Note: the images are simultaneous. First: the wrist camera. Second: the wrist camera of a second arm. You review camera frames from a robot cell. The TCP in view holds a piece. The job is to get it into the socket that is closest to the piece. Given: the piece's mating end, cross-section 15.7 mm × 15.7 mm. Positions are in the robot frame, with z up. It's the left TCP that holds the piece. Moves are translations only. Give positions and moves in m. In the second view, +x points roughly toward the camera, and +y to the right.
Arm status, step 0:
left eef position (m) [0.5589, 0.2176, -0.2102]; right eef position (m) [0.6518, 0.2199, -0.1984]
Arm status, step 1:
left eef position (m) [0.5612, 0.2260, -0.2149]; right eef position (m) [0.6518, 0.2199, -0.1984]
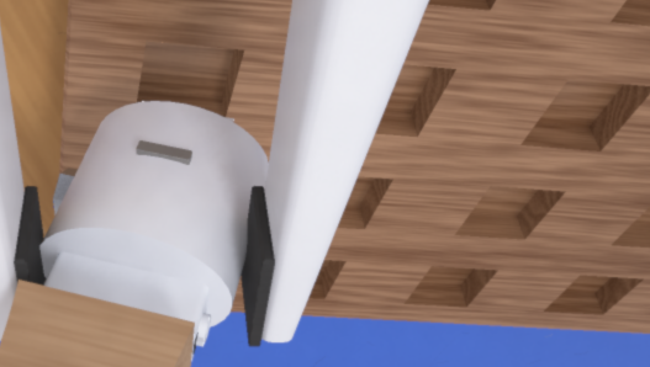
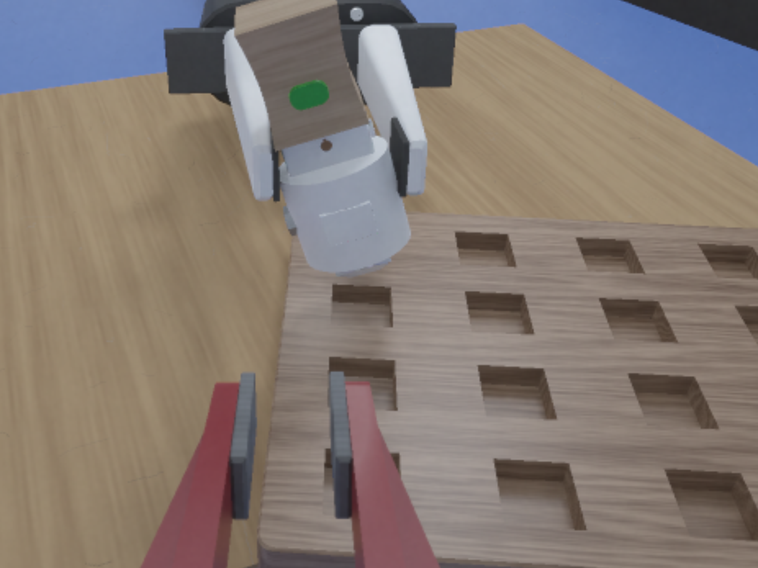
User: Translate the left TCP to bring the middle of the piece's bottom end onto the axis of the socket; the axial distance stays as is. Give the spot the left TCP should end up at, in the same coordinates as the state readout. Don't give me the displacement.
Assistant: [0.5630, 0.2262, -0.2149]
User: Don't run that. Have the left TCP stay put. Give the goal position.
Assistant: [0.5612, 0.2260, -0.2149]
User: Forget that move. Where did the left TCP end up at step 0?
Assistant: [0.5589, 0.2176, -0.2102]
